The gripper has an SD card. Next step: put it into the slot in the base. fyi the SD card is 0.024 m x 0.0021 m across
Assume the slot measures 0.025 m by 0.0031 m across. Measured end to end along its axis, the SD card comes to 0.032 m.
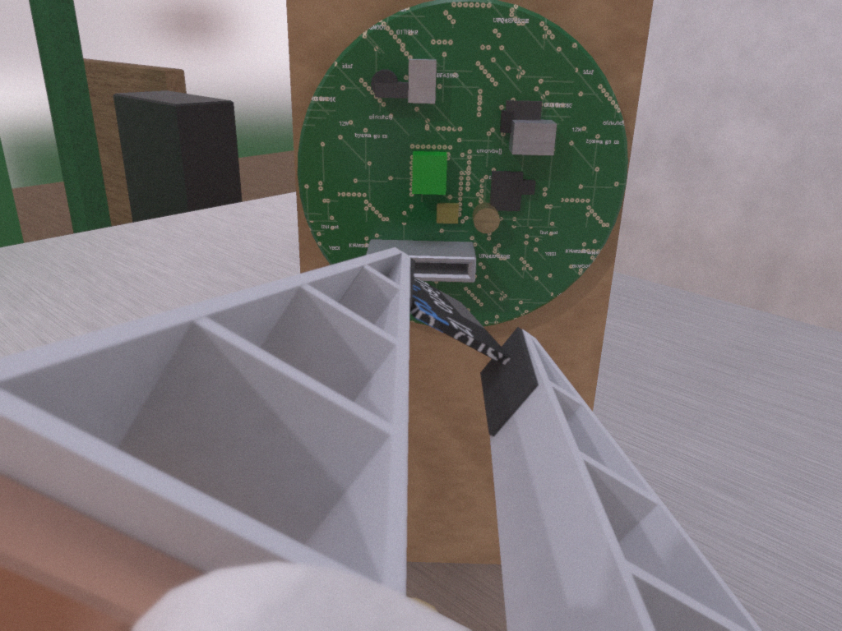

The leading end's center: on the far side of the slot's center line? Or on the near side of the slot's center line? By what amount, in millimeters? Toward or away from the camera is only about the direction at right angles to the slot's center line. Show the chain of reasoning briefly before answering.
Leading end at [420, 284], slot at [420, 269]
Gap along the axis ≈ 14.6 mm
Pushed straight in, it lands at [421, 264]
Its miss has a component of 4.4 px to the near side
Scale that way ≈ 3.61 px/mm
Offset = 4.4 / 3.61 = 1.2 mm
Final answer: near side, 1.2 mm

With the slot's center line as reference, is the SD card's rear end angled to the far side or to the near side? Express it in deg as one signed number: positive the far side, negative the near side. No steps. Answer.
-1

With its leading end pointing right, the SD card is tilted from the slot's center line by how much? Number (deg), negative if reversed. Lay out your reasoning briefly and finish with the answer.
Leading end at [420, 284]
30 mm back along its center line: [461, 334]
If it were straight, that would be at [417, 337]
The difference has a component of 43.8 px right
At about 4.99 px/mm, that's 43.8 / 4.99 = 8.8 mm
Its rear end leans asin(8.8 / 30) = 17° that way, so its leading end points left
Final answer: -17

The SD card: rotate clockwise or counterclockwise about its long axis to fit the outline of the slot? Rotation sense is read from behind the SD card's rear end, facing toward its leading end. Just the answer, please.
counterclockwise

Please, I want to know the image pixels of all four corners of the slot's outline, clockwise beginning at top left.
[372, 262], [468, 264], [468, 275], [373, 273]

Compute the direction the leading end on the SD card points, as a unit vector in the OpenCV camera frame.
[-0.28, -0.38, 0.88]
